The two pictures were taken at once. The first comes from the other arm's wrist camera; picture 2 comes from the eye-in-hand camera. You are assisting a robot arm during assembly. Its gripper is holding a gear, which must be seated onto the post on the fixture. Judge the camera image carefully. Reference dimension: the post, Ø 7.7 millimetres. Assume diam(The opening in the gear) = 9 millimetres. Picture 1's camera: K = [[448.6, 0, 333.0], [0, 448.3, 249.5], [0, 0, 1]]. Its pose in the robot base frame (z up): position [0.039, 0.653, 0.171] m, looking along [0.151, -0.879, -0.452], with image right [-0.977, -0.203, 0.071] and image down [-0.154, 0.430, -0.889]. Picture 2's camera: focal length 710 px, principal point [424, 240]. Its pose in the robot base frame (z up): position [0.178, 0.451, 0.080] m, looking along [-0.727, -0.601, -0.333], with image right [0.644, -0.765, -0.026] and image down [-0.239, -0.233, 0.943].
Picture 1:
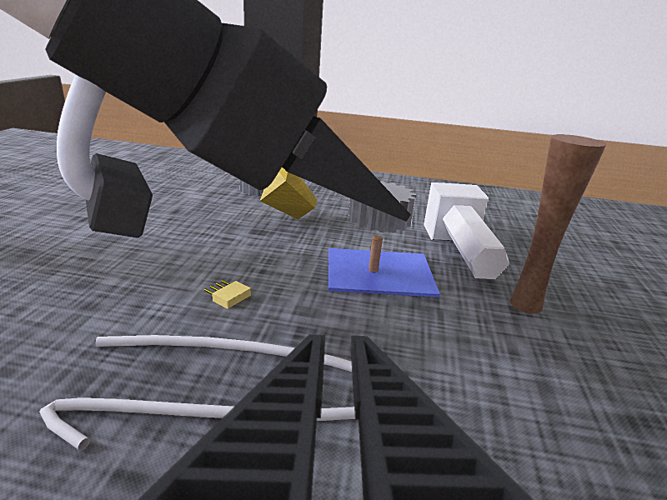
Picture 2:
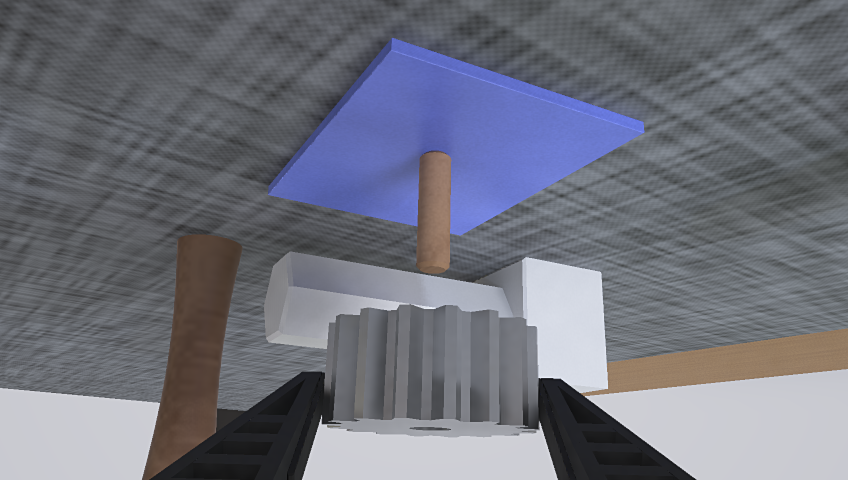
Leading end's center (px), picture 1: [380, 219]
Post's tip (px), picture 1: [377, 236]
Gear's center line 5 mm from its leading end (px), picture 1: [381, 213]
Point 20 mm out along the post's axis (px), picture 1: [380, 211]
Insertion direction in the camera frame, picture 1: [-0.07, 0.89, 0.45]
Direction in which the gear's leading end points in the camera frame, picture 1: [-0.07, 0.89, 0.45]
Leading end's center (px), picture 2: [432, 330]
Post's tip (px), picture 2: [432, 269]
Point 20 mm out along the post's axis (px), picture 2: [430, 356]
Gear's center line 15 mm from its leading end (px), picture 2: [431, 398]
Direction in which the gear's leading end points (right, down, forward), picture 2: [0.03, -0.94, 0.33]
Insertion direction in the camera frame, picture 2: [0.03, -0.94, 0.33]
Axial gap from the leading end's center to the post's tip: 13.9 mm
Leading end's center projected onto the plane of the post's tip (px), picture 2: [434, 270]
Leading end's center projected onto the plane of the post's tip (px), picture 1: [378, 236]
